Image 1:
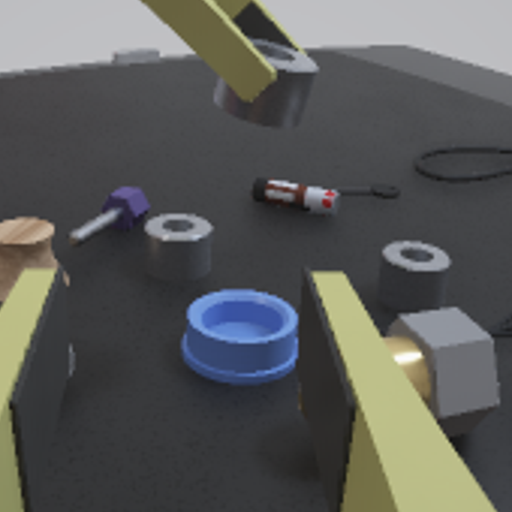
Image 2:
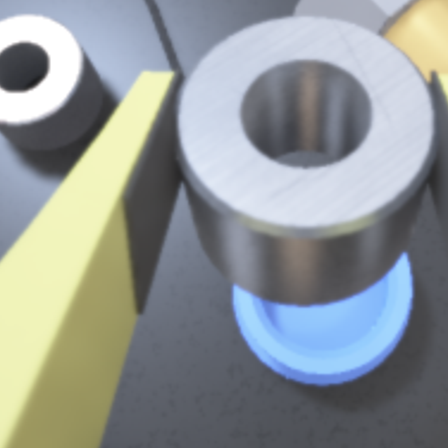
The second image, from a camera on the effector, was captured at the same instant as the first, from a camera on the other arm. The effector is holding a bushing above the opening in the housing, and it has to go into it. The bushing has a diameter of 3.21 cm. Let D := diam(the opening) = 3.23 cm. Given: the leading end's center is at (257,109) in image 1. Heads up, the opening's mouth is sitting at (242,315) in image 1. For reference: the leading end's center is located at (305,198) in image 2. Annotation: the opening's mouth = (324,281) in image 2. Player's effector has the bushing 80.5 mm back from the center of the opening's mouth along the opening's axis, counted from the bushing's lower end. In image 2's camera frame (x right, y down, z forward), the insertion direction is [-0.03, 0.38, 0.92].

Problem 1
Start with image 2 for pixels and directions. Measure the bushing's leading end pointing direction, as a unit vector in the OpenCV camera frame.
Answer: [-0.03, 0.58, 0.81]
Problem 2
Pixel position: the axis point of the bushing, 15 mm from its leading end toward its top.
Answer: (306,141)
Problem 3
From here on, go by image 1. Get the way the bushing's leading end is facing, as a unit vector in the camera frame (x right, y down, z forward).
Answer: [-0.24, 0.81, 0.53]
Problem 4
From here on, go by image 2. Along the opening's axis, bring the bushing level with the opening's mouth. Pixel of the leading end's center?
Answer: (304,282)
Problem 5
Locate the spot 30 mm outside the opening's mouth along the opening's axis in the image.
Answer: (328,259)
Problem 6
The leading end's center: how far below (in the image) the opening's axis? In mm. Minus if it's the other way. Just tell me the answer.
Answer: 0
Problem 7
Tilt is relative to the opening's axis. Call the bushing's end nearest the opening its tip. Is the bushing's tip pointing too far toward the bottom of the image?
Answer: Yes
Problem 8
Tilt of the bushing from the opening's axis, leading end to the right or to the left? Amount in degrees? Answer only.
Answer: 0°
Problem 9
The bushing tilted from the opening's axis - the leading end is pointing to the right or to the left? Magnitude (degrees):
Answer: 0°
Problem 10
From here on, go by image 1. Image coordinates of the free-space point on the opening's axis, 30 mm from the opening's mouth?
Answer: (246,244)
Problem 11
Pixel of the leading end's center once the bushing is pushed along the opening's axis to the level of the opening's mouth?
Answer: (246,309)
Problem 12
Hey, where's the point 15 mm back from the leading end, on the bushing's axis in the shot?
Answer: (268,70)
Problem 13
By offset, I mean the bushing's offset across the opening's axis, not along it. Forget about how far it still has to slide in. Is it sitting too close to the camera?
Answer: No
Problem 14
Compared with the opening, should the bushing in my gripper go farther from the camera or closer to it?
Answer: It should go closer to the camera.
